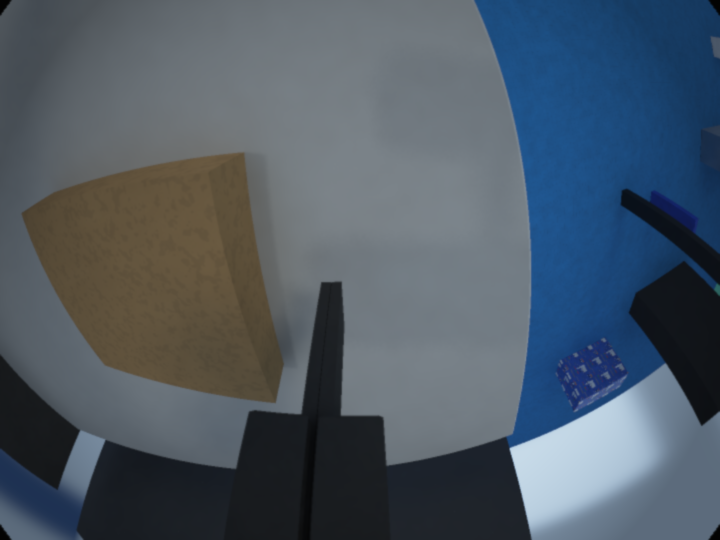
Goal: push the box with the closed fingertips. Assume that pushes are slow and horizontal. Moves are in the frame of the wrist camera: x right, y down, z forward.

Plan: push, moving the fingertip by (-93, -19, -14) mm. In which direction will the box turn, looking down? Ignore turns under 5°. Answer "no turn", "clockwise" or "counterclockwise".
counterclockwise
